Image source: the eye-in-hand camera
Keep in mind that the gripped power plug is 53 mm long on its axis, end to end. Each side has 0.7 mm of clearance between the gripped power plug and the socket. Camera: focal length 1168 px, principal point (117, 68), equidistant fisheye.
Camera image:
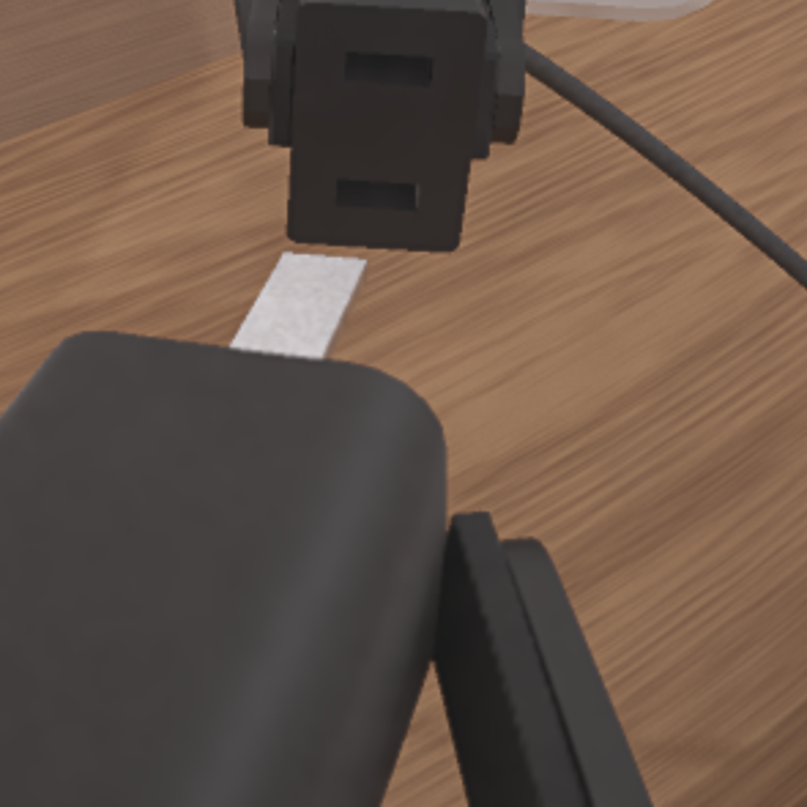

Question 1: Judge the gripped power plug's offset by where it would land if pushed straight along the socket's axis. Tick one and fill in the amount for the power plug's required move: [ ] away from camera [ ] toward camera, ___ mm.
Toward camera, 5.5 mm
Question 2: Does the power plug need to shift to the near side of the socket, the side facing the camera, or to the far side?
near
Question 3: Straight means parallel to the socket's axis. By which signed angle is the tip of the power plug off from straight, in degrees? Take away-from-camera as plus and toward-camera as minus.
-2°
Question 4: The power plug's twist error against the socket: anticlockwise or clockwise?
The twist error is anticlockwise.
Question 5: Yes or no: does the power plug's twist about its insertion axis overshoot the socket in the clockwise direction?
No
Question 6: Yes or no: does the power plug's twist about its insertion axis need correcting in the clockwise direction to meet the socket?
Yes
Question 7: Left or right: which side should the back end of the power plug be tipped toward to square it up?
Right
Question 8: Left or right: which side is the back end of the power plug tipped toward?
Left
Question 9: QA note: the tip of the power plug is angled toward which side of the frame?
Right
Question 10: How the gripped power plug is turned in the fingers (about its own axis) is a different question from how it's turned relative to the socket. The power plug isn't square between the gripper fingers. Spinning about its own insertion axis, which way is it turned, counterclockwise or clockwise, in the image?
counterclockwise
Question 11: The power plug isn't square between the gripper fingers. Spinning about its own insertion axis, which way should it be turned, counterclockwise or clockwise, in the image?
clockwise
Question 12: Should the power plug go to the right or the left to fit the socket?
It should go to the right.
